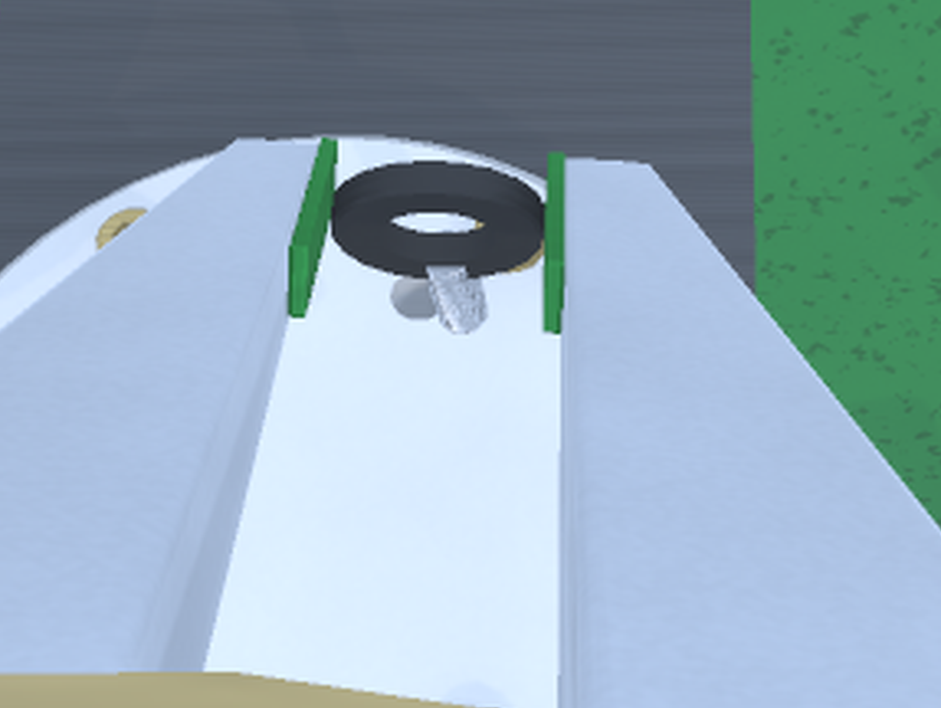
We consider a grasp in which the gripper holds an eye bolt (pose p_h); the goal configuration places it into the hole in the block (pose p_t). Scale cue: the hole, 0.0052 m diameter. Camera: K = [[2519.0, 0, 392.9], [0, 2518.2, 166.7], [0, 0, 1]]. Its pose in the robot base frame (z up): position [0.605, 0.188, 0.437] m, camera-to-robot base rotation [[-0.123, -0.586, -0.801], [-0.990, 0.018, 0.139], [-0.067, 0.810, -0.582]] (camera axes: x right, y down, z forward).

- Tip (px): (463, 312)
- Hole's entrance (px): (421, 294)
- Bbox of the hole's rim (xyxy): [390, 268, 451, 320]
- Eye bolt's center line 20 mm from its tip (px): (431, 201)
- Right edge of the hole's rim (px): (451, 288)
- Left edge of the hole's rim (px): (390, 300)
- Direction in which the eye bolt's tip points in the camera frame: [0.14, 0.45, 0.88]
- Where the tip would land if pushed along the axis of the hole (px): (476, 385)
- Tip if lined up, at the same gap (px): (405, 219)
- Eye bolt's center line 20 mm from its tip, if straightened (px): (435, 161)

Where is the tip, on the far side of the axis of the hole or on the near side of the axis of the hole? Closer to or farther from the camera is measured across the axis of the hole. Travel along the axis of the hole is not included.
Near side

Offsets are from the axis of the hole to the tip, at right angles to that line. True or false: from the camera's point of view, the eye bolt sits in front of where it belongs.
True

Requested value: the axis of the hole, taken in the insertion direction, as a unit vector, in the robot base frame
[-1.00, 0.00, 0.00]

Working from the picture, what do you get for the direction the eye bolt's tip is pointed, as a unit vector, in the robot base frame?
[-0.99, -0.01, -0.16]

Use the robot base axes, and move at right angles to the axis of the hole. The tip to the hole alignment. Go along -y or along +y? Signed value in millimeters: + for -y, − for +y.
-5.1

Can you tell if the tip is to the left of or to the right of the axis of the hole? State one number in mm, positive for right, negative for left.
+3.1

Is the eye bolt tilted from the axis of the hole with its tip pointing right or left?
Right

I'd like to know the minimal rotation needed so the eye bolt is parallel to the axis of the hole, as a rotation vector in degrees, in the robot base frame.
[0, 9, 0]

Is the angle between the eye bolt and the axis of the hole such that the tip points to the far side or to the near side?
Far side

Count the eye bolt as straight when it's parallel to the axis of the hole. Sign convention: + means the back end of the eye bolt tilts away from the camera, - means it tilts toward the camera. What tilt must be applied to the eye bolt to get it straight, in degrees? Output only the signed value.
+9
